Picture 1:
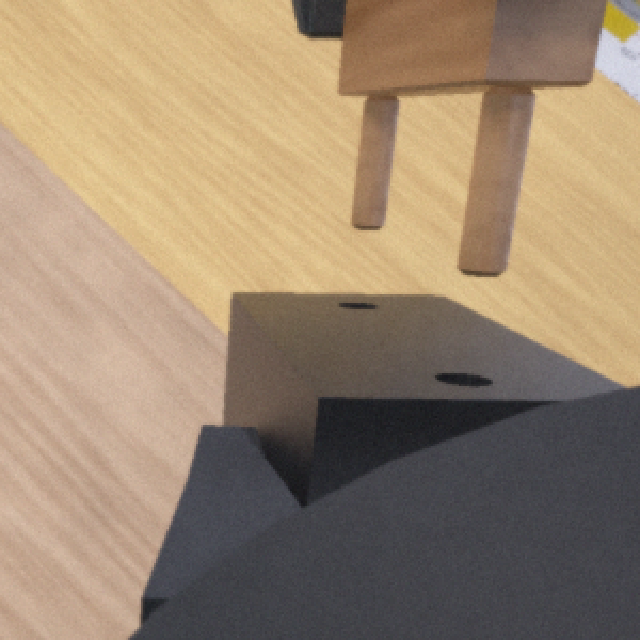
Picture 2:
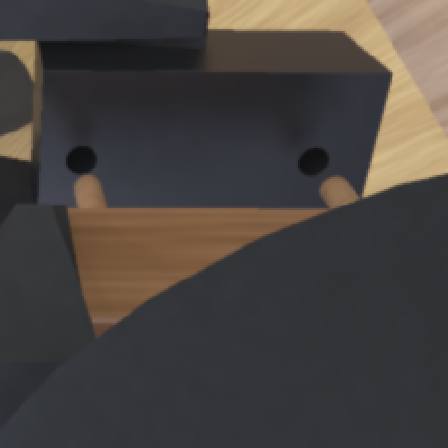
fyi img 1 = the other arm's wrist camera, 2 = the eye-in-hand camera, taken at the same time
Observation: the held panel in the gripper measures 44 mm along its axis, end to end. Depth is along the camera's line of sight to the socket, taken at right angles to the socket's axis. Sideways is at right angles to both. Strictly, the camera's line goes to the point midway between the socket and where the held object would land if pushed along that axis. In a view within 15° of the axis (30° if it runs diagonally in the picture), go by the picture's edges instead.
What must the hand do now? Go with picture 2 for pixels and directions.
It's lined up and straight, so guide it straight in.
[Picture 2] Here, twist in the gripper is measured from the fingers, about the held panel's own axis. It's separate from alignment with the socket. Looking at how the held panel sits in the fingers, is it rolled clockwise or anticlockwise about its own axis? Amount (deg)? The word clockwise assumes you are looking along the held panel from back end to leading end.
0 deg
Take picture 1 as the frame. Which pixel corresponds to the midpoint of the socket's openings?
[402, 336]
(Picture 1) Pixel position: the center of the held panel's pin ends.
[414, 248]
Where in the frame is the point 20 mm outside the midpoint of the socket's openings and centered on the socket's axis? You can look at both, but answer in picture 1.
[427, 149]
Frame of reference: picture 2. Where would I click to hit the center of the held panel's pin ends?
[210, 186]
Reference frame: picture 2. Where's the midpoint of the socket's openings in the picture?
[197, 161]
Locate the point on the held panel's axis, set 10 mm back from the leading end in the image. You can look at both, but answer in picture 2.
[225, 215]
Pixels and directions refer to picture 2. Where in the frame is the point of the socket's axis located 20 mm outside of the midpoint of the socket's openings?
[225, 216]
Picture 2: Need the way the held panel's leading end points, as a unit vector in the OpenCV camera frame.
[-0.02, -0.52, 0.86]
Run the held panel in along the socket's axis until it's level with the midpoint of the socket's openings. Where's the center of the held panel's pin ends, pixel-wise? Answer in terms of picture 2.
[197, 161]
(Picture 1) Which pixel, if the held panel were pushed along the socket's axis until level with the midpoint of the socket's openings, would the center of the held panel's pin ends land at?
[402, 336]
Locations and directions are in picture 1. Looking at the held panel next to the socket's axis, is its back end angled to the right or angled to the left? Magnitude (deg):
0 deg
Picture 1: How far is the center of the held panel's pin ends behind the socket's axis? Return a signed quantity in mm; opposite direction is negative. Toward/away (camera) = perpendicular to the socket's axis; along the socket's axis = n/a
0.0
